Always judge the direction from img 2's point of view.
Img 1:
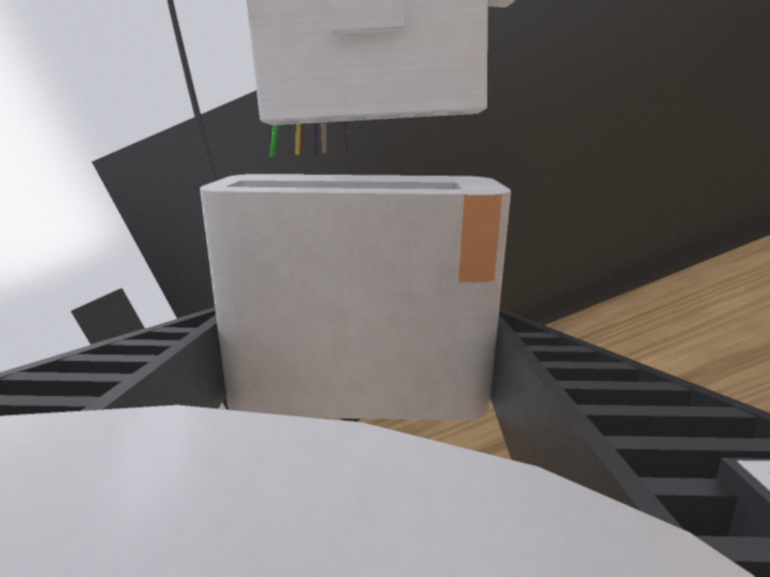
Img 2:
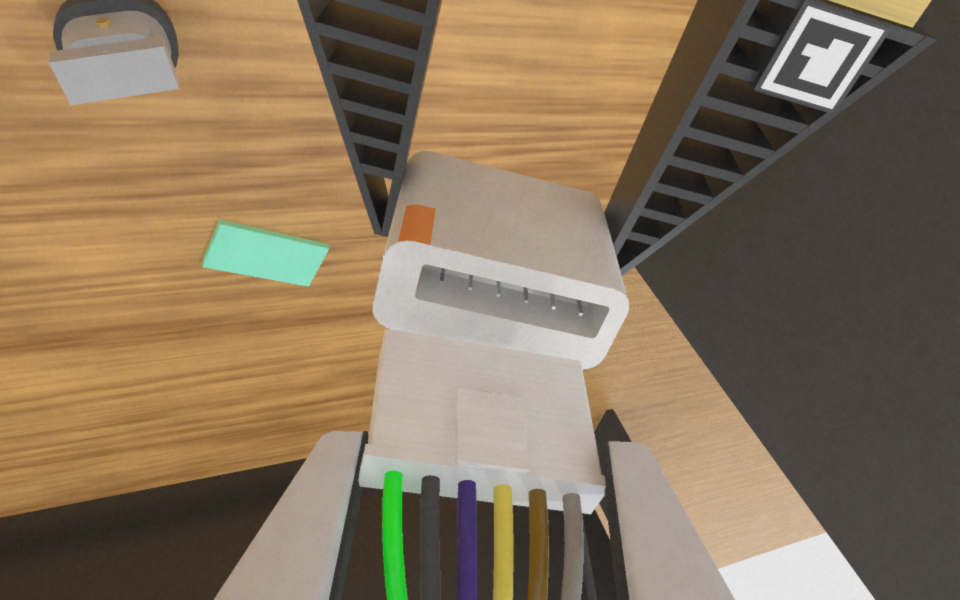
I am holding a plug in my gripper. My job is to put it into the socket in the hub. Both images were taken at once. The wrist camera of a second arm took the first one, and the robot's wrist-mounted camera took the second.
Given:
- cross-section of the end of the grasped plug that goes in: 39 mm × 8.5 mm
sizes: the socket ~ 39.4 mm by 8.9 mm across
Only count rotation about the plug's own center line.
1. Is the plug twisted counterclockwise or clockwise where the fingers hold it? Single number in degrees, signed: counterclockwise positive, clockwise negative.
-14
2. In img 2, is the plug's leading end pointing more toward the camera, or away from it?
Away
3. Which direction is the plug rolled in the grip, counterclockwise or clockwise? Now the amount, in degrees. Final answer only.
Clockwise, 14°
